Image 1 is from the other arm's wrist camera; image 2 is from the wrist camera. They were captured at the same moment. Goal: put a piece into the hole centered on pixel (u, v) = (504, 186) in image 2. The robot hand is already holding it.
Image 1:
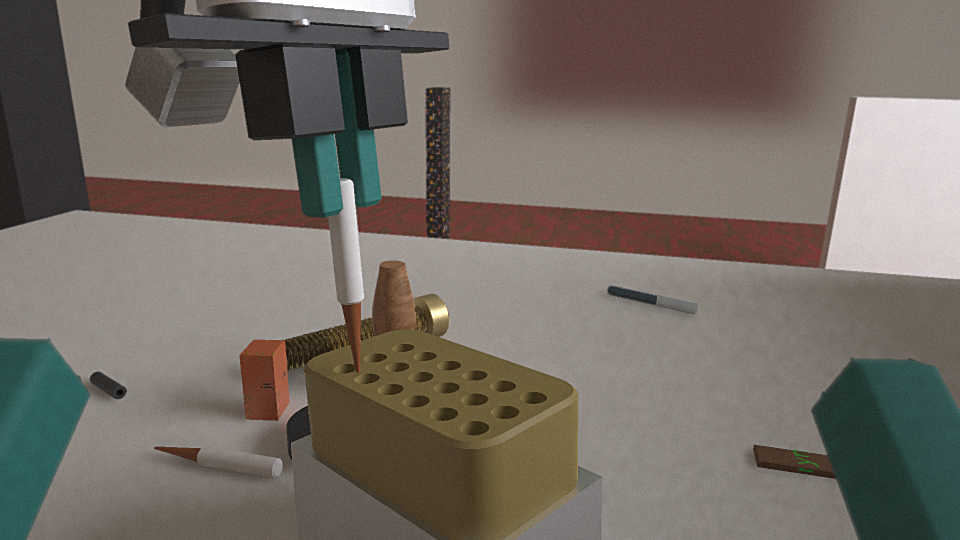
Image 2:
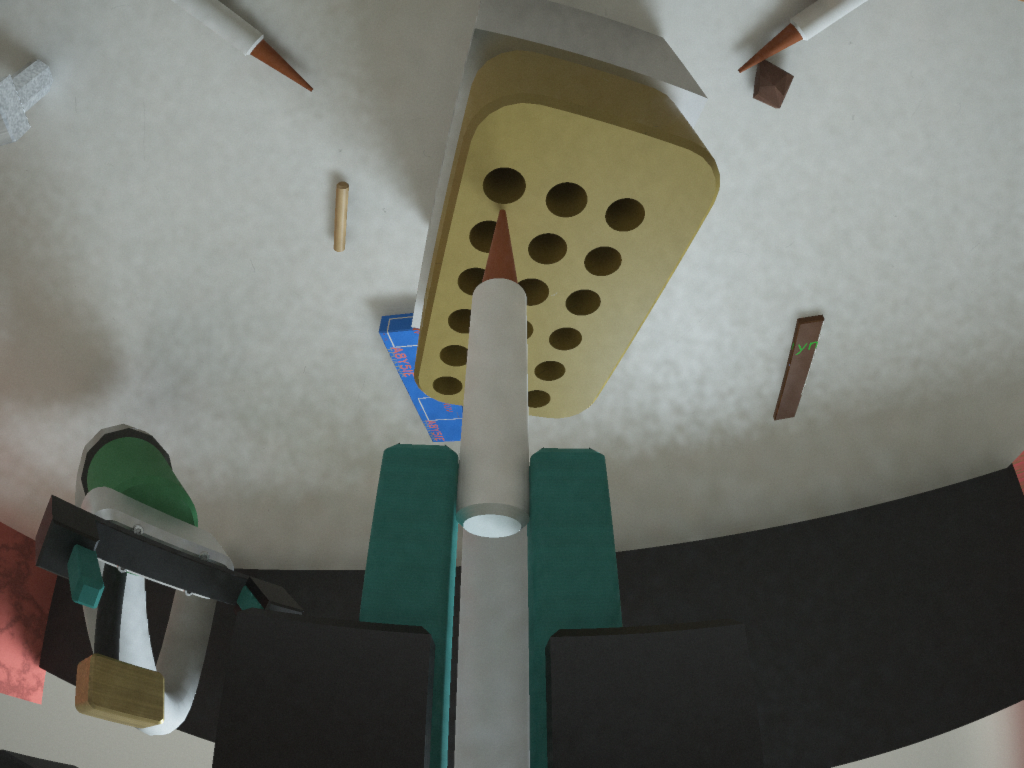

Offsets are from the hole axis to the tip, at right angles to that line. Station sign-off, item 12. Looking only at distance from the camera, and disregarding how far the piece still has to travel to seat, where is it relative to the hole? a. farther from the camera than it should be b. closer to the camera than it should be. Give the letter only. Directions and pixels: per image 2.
a

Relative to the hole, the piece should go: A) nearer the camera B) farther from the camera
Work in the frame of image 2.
A

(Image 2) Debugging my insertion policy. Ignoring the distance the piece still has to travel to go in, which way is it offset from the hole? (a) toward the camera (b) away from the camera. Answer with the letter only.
b
